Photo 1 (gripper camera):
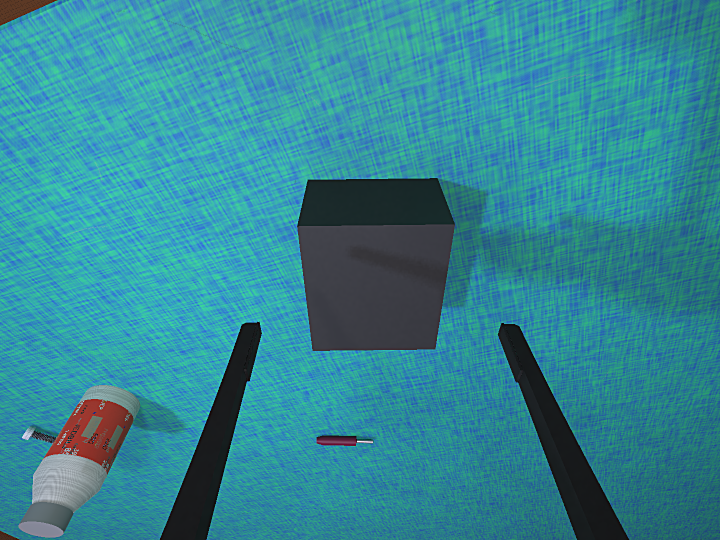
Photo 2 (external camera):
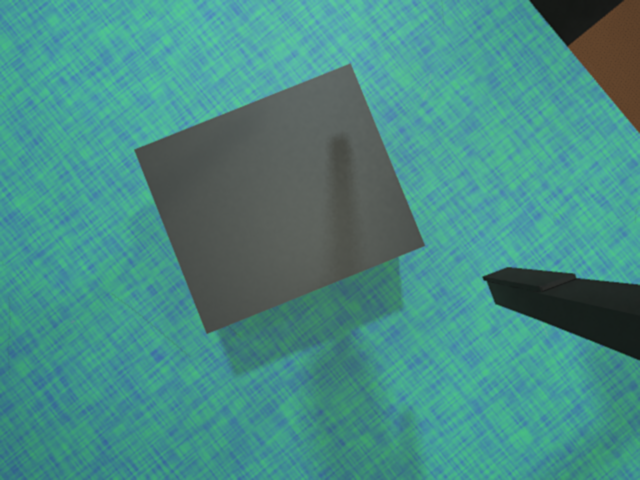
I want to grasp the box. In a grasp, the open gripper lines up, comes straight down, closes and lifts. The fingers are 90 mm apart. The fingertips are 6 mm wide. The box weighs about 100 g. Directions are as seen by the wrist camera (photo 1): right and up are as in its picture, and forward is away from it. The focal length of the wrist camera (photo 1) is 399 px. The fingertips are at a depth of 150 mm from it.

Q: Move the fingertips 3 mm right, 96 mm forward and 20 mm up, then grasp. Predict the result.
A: It's held firmly, and lifts cleanly.

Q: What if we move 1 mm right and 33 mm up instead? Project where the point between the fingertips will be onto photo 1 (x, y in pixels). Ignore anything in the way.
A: (382, 240)

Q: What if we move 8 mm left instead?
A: (360, 328)
